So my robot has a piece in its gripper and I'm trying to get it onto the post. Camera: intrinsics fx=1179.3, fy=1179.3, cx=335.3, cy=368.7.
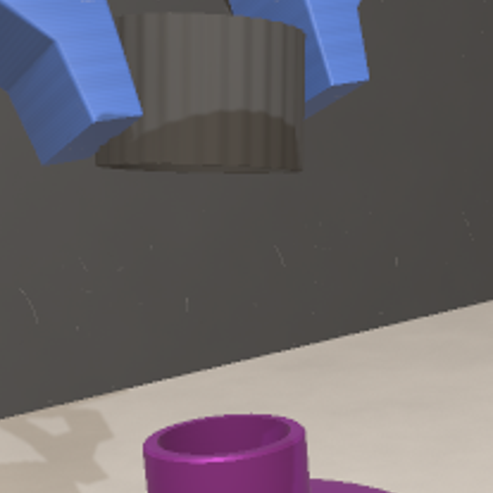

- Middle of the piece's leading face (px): (200, 168)
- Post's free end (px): (224, 434)
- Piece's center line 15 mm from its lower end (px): (200, 75)
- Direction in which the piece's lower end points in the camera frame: [-0.02, 0.99, 0.12]
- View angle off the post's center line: 74.5°
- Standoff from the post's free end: 45 mm
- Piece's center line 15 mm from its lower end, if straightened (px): (191, 74)
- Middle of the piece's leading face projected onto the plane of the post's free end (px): (225, 432)

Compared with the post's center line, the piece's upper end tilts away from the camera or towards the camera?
Away

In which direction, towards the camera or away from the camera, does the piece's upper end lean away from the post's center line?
Away

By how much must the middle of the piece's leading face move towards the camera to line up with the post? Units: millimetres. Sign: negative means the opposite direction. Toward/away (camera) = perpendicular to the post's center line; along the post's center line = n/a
1

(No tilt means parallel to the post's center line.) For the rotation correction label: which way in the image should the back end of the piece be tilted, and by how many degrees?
Left, 5.7°

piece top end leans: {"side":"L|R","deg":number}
{"side":"R","deg":5.7}
